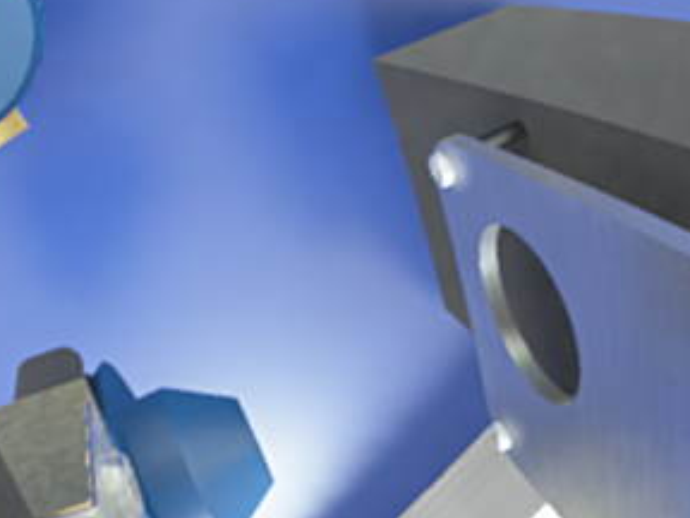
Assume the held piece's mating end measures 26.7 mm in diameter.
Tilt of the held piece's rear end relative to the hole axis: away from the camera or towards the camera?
Away
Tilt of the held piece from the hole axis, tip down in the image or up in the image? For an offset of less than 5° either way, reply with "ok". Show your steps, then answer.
Tip at (256, 439)
10 mm back along its center line: (195, 467)
If it were straight, that would be at (194, 464)
The difference has a component of 3.4 px down in the image
At about 6.55 px/mm, that's 3.4 / 6.55 = 0.5 mm
Its rear end leans asin(0.5 / 10) = 3° that way, so its tip points up in the image
Answer: ok
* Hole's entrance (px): (527, 316)
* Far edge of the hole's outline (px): (499, 330)
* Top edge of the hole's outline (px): (487, 228)
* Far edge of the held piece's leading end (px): (257, 439)
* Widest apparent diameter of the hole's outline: 195 px
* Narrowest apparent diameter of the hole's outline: 70 px
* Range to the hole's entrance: 12.8 cm
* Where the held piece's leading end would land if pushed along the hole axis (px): (523, 318)
